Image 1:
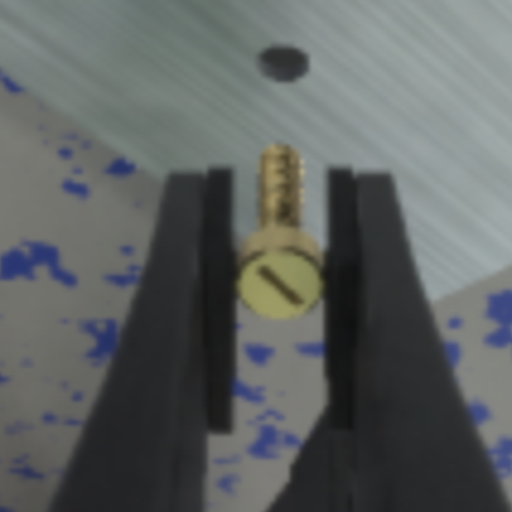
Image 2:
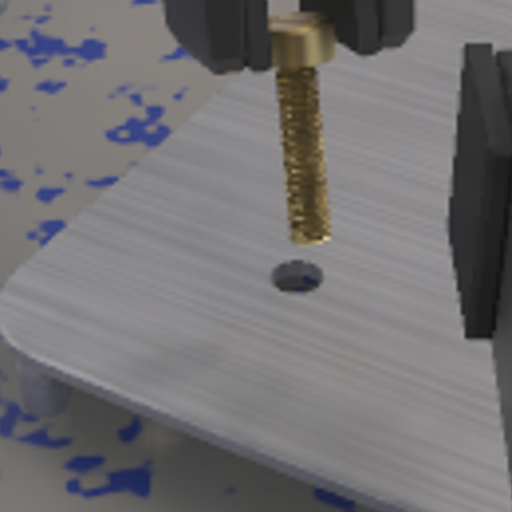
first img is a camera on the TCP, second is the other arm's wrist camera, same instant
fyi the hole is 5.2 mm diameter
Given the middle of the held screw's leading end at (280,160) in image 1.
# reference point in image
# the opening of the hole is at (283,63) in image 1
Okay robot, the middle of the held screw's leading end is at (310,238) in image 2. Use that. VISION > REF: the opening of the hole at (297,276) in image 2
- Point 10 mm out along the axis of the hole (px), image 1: (280,142)
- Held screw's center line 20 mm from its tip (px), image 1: (280,283)
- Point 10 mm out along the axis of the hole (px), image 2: (295,192)
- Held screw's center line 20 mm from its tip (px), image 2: (291,24)
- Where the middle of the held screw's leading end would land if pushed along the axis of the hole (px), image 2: (311,307)
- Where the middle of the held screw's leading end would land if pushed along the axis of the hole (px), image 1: (282,97)
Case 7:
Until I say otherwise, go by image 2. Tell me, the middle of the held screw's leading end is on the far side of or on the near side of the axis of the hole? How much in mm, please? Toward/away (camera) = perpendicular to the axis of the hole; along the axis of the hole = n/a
Near side, 4.6 mm
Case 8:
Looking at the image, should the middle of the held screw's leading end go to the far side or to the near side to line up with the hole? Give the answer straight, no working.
Far side
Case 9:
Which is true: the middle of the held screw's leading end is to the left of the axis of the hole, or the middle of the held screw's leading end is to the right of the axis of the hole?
Right
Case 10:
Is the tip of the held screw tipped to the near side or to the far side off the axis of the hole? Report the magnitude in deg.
Near side, 18°
